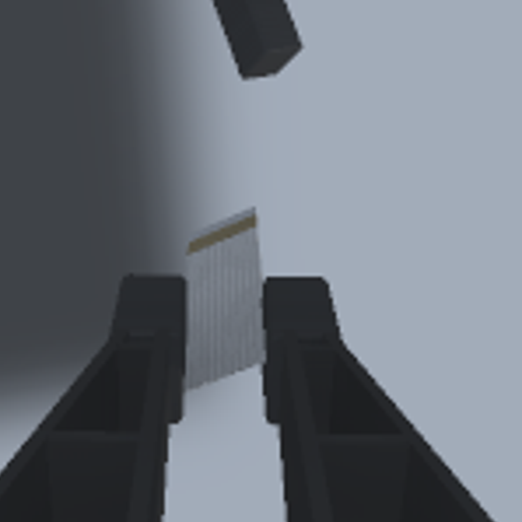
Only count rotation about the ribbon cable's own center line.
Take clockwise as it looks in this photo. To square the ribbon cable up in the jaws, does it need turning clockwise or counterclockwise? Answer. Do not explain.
Clockwise

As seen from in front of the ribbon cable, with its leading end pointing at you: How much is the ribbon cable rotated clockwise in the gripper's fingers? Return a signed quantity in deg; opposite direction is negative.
+26

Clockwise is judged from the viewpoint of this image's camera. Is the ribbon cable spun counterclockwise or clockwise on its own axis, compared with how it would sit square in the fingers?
Counterclockwise
